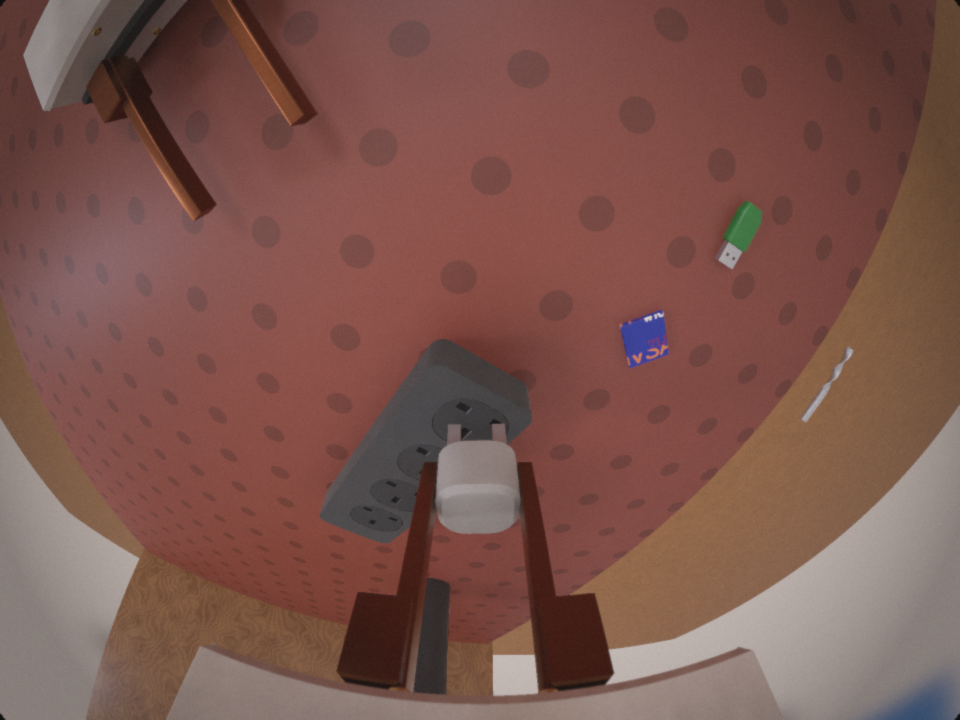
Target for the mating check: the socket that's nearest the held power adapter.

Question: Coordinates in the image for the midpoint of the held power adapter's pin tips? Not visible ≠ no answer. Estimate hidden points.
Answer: [476, 439]

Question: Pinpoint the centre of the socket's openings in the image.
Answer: [470, 426]

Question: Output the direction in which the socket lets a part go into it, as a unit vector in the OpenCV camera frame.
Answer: [0.00, -0.58, 0.81]

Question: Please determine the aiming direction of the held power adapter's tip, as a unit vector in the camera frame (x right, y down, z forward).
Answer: [-0.02, -0.56, 0.83]

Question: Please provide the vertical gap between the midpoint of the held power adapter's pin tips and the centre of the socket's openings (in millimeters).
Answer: 13.9 mm

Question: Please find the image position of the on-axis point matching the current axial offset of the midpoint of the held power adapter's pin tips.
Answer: [469, 445]

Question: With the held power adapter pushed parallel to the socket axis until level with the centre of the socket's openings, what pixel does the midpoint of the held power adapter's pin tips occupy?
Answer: [476, 420]

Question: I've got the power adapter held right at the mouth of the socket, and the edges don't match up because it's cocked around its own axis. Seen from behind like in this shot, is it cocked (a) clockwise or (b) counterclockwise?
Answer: b

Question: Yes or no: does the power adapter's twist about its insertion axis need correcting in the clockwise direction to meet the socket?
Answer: Yes

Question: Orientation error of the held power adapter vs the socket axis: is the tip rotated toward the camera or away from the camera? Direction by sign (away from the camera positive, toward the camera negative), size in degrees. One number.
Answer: 1

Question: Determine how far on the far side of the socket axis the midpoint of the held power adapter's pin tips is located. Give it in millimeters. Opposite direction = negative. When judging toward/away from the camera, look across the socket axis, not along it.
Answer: -4.7

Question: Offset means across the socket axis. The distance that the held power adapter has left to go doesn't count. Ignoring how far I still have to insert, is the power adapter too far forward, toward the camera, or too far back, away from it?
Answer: It's too far forward.

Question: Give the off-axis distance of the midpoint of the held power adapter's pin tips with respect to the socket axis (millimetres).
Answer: 5.9 mm
